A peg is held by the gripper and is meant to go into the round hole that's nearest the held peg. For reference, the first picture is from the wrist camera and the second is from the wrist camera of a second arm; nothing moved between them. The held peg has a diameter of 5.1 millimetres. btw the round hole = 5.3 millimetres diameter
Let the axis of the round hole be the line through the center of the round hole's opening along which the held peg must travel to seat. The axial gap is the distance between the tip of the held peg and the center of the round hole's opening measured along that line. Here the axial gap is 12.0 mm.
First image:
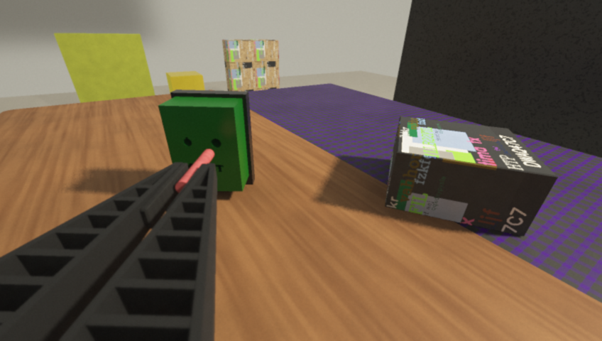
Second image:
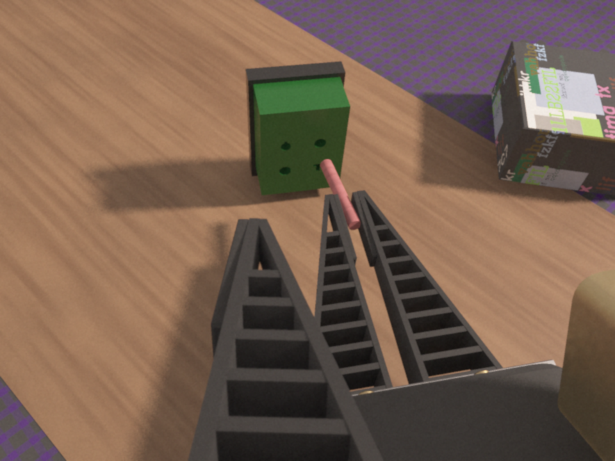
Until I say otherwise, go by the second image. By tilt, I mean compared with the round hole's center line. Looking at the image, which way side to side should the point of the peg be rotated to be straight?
Right

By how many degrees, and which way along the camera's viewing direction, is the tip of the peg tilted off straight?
4° away from the camera
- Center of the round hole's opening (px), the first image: (216, 143)
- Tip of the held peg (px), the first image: (208, 153)
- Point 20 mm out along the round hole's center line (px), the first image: (203, 159)
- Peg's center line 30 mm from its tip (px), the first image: (189, 179)
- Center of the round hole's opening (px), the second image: (320, 143)
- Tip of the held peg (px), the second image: (325, 164)
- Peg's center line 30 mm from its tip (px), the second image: (348, 212)
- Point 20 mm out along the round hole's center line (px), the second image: (330, 176)
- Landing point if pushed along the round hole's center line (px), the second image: (320, 144)
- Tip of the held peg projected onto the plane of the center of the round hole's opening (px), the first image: (216, 144)

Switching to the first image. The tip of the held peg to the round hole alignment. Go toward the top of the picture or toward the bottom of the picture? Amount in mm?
Up, 0.7 mm
